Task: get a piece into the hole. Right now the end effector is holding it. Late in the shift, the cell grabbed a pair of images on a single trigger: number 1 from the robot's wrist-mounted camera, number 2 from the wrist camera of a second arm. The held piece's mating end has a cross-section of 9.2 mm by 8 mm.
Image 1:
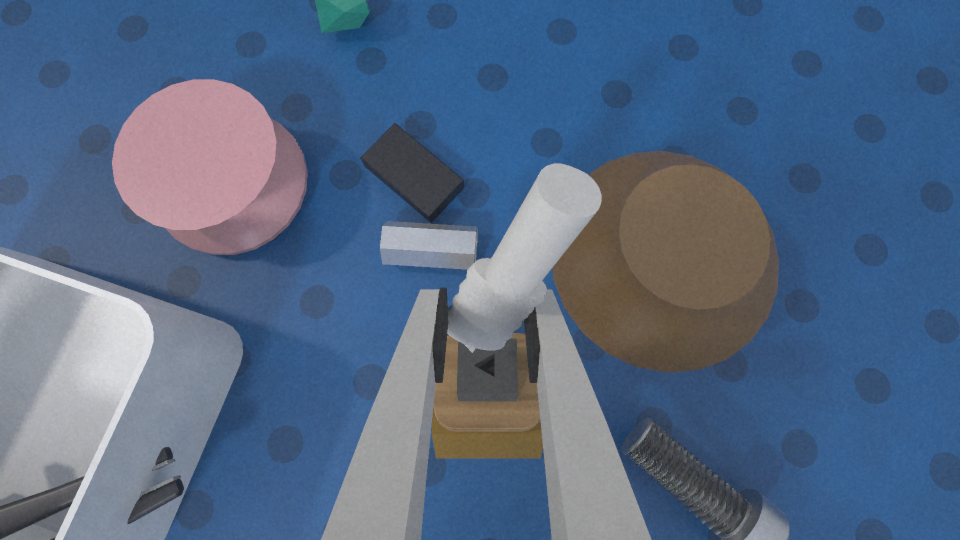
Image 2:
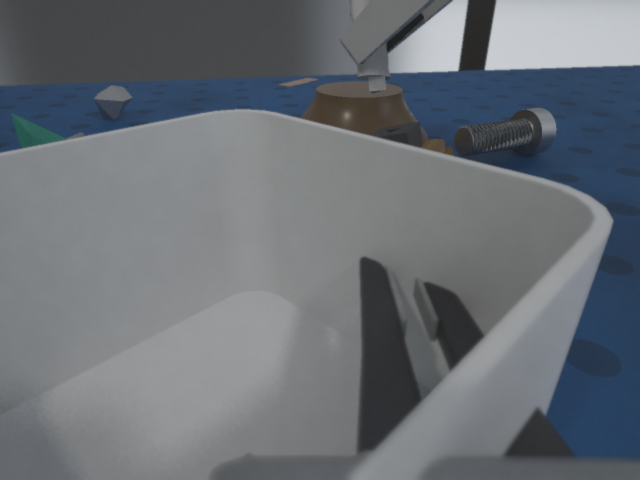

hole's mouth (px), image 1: (487, 365)
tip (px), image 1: (468, 339)
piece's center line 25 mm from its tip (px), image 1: (486, 313)
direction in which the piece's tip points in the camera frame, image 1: [-0.26, 0.47, 0.84]
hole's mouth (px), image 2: (392, 130)
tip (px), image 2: (376, 91)
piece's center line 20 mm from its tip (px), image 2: (371, 51)
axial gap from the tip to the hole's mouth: 22 mm
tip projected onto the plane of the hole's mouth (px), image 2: (384, 134)
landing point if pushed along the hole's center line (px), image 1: (470, 358)
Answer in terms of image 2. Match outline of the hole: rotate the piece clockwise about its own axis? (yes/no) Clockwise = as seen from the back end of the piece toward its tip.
no
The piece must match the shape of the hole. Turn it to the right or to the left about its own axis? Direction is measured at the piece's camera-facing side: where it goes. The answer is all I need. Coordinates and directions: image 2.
right
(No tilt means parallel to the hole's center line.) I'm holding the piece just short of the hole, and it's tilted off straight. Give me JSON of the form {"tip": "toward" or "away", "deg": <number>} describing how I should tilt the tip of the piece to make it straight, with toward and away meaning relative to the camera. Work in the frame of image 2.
{"tip": "away", "deg": 15}
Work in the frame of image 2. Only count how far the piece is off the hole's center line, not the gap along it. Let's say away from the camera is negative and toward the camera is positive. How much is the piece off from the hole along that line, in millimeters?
+6 mm
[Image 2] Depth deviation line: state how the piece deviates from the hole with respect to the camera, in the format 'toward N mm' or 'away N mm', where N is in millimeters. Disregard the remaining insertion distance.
toward 6 mm
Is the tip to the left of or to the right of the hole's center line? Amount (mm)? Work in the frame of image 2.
left, 5 mm
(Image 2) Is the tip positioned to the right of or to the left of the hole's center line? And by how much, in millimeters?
left, 5 mm
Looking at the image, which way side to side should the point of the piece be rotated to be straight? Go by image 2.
Right
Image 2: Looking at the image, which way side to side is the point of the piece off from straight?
Left
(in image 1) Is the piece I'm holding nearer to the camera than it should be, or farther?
It's farther than it should be.
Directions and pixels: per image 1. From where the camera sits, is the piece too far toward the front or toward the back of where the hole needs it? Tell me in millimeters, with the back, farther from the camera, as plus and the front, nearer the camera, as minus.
+3 mm
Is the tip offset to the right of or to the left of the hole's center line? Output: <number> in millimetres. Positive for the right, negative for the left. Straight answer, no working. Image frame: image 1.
-7
